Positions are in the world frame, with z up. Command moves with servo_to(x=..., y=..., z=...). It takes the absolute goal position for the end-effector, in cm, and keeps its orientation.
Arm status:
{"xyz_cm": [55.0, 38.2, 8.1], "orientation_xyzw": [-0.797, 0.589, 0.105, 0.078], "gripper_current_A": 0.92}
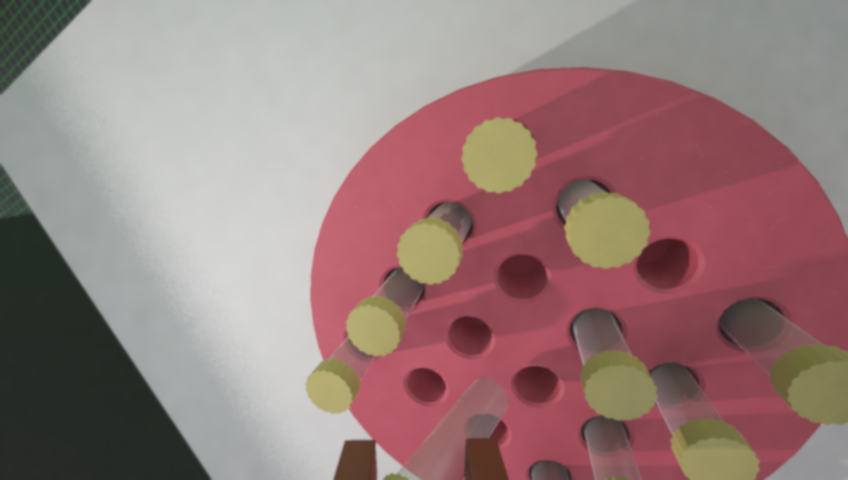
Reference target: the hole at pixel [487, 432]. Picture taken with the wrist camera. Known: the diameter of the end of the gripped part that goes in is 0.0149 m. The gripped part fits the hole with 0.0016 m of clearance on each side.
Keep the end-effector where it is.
servo_to(x=55.0, y=38.2, z=8.1)
